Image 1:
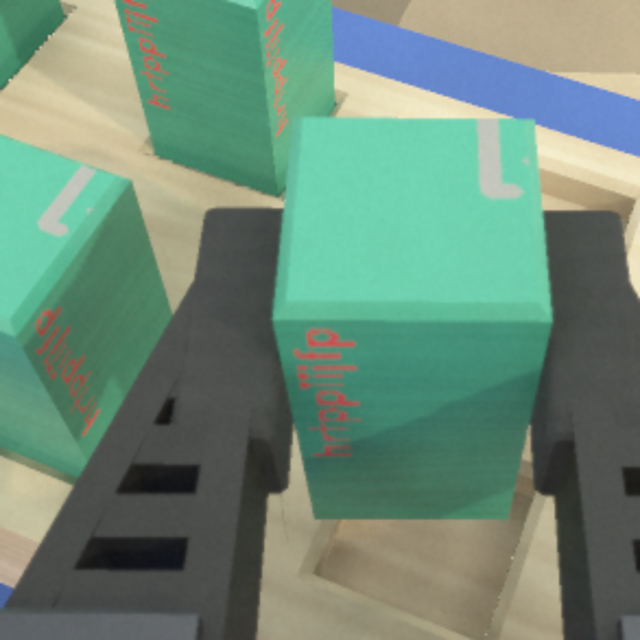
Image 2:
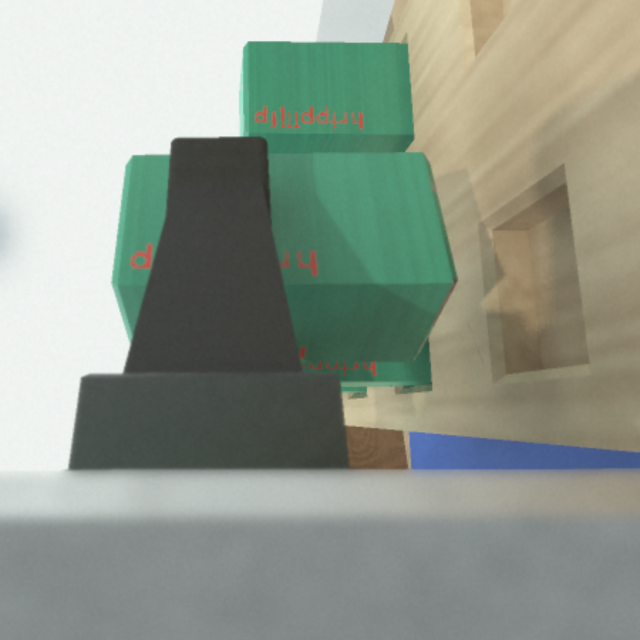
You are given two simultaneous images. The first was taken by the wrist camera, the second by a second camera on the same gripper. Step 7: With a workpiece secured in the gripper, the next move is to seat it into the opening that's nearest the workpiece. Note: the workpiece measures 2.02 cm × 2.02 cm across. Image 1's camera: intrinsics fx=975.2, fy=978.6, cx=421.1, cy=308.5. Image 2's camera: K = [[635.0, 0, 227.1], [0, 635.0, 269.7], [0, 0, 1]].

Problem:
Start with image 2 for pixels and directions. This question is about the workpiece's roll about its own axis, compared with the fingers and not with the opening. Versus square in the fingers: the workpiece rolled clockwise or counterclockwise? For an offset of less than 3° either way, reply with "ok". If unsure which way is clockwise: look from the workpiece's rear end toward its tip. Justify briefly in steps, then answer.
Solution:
Across its tip, its midline runs from (413, 207) to (437, 319)
Square in the fingers, that would run from (413, 207) to (437, 319)
So it's rolled about 0°
Answer: ok

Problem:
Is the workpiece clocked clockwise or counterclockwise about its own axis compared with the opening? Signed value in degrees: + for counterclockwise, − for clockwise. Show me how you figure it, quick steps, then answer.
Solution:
Across its tip, its midline runs from (413, 207) to (437, 319)
Matched to the opening, that would run from (420, 195) to (430, 328)
So it's rolled about 21° counterclockwise
Answer: 21

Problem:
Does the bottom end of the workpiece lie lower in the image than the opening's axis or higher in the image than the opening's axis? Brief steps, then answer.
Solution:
Tip at (425, 260), opening at (524, 286)
Gap along the axis ≈ 10.8 mm
Pushed straight in, it lands at (504, 260)
Its miss has a component of 25.5 px toward the top of the picture
Scale that way ≈ 7.66 px/mm
Offset = 25.5 / 7.66 = 3.3 mm
Answer: Higher

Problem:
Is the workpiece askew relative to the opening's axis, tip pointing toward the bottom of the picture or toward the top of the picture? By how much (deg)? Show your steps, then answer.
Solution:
Tip at (425, 260)
30 mm back along its center line: (201, 261)
If it were straight, that would be at (201, 259)
The difference has a component of 2.3 px toward the bottom of the picture
At about 7.46 px/mm, that's 2.3 / 7.46 = 0.3 mm
Its rear end leans asin(0.3 / 30) = 1° that way, so its tip points toward the top of the picture
Answer: Up, 1°

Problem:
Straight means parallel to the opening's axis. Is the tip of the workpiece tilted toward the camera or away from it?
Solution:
toward

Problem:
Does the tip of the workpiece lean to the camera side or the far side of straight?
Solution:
It leans to the camera side, by 2°.

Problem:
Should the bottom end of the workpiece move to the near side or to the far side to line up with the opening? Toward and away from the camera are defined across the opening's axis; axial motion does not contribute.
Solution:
Near side
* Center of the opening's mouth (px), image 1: (430, 522)
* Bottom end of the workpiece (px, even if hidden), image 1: (411, 436)
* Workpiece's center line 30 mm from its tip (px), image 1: (412, 278)
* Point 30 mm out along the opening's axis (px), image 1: (448, 402)
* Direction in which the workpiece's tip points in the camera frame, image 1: [-0.01, 0.56, 0.83]
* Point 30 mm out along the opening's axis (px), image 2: (287, 285)
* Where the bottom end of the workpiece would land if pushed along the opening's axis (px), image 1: (408, 475)

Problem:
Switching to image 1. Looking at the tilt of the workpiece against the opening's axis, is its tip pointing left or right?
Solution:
Right
